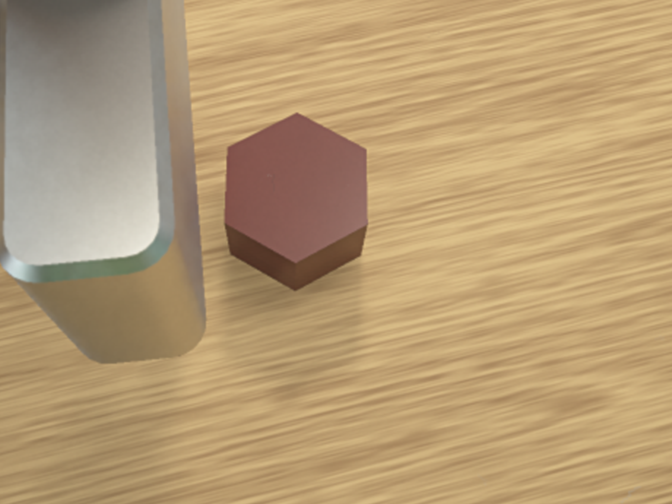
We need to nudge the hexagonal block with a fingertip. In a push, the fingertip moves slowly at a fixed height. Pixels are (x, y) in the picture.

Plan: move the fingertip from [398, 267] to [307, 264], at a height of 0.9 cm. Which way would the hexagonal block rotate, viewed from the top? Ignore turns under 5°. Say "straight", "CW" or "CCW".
CW
